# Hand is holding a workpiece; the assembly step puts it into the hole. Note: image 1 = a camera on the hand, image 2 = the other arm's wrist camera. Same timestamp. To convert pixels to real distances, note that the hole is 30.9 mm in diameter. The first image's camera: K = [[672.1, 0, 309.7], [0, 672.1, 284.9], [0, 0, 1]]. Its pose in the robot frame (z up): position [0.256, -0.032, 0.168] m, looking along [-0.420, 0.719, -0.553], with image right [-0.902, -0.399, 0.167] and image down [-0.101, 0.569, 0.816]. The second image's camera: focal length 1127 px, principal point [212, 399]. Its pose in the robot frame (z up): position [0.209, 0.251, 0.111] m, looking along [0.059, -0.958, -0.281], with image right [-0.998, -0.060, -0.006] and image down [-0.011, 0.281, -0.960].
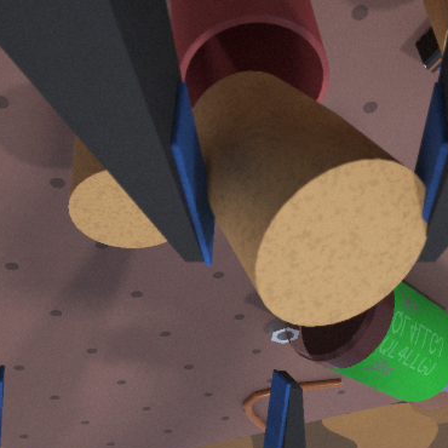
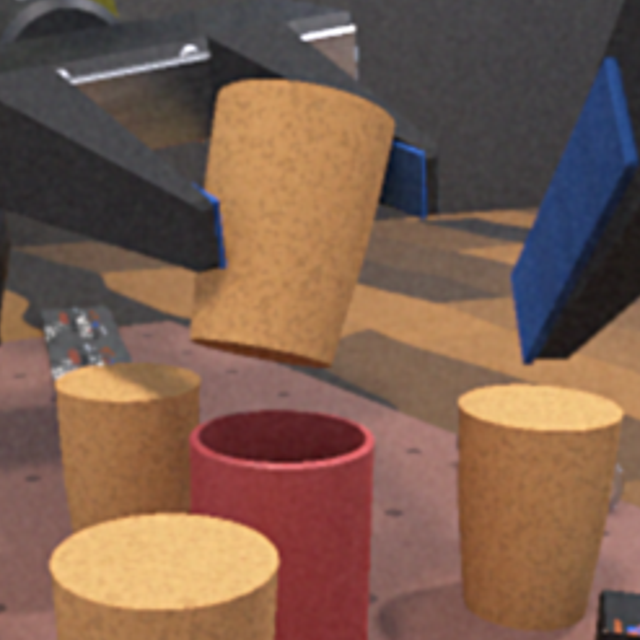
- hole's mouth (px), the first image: [255, 84]
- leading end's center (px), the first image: [245, 131]
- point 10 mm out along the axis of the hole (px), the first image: [260, 114]
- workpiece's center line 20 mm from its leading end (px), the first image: [285, 177]
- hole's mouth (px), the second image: [281, 435]
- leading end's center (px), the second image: [260, 353]
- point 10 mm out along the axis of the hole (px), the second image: [282, 382]
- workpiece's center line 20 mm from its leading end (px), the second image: [281, 244]
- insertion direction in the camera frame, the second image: [0.01, 0.96, 0.28]
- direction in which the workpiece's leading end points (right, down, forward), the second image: [-0.19, 0.98, -0.04]
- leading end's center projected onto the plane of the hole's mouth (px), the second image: [259, 436]
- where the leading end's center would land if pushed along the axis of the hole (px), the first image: [237, 82]
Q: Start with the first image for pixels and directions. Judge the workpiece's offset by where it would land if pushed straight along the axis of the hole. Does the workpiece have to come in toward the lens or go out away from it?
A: out
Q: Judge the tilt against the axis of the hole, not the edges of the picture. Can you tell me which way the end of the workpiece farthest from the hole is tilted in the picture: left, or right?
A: Right
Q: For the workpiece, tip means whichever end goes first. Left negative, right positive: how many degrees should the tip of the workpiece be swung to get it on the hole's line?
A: 17.7°
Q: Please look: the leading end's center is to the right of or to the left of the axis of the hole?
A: left
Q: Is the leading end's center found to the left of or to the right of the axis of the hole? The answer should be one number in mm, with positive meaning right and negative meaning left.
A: -3.9
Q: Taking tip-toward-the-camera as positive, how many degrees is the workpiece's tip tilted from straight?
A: -12.9 degrees
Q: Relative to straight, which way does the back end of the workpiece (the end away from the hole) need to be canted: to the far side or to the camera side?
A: Far side
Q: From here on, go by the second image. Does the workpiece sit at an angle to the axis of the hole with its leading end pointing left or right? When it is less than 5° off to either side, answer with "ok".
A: left
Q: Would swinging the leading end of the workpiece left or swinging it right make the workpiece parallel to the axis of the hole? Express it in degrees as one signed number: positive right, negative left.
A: 10.1
